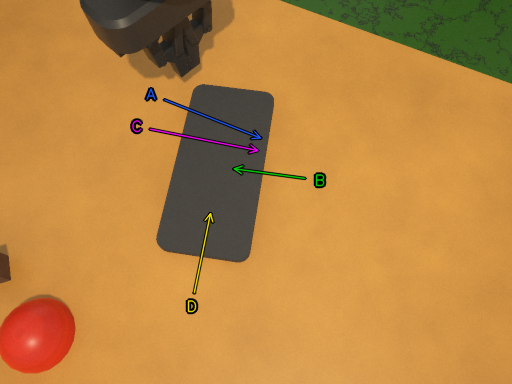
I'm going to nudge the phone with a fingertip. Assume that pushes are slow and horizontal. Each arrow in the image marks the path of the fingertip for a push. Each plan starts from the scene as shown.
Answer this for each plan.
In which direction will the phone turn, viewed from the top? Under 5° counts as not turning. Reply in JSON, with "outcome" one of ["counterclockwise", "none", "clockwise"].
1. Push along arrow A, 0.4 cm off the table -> {"outcome": "clockwise"}
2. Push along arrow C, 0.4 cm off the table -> {"outcome": "clockwise"}
